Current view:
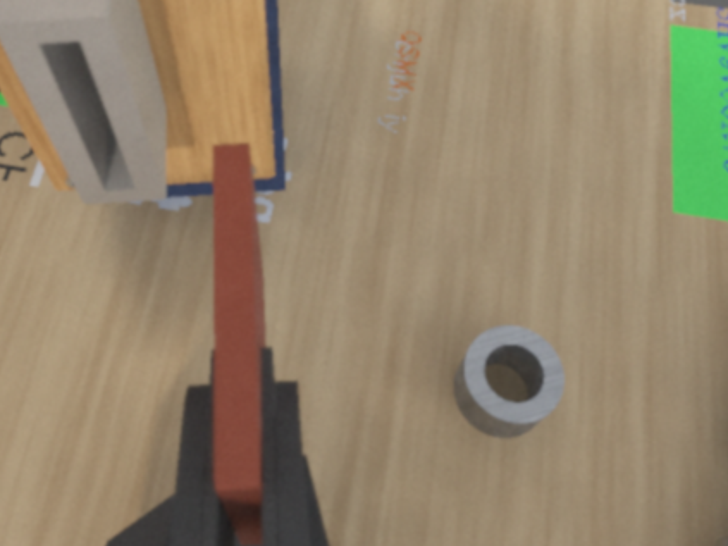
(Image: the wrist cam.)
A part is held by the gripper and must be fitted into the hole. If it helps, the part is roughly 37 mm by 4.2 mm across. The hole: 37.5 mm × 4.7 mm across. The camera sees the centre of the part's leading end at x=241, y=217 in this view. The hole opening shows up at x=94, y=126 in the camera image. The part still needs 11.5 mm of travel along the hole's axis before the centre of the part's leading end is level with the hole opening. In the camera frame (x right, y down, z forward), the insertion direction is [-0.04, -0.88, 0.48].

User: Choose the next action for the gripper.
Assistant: Tilt the part's tail end 2.4° away from the viewer, pivoting on its leading end. Shift the part 19 mm to the left and 4 mm toward the viewer. Then guide it straight in.
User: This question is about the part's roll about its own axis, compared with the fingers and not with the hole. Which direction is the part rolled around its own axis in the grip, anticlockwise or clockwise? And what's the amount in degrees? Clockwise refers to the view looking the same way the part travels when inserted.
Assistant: 0.0°
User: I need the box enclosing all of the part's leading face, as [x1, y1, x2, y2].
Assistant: [212, 141, 263, 275]
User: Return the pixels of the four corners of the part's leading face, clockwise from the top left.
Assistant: x=212, y=143, x=249, y=141, x=263, y=273, x=235, y=275
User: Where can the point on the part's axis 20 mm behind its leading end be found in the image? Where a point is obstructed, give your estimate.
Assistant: x=245, y=368
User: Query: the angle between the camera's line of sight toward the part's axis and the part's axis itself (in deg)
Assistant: 62.8
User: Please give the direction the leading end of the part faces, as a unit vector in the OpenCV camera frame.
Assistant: [-0.03, -0.85, 0.52]
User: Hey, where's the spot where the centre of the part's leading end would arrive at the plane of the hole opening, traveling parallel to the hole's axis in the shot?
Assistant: x=238, y=141
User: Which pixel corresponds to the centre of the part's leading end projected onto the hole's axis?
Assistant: x=90, y=206
